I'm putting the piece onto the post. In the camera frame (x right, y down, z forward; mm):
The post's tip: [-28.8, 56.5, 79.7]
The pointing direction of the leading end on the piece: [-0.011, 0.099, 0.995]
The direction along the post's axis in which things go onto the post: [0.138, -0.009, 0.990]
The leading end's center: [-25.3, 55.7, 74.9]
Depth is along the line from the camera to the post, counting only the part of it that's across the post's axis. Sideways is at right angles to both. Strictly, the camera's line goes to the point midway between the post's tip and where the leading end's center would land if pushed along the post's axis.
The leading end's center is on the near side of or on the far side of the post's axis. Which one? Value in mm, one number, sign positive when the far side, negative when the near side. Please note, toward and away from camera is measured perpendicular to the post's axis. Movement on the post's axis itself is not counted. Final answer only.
-3.0
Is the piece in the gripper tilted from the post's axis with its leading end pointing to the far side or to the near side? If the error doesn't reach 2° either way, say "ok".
Far side
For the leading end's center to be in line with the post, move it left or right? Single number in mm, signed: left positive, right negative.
3.0
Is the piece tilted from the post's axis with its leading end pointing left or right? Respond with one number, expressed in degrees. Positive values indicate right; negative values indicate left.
-4
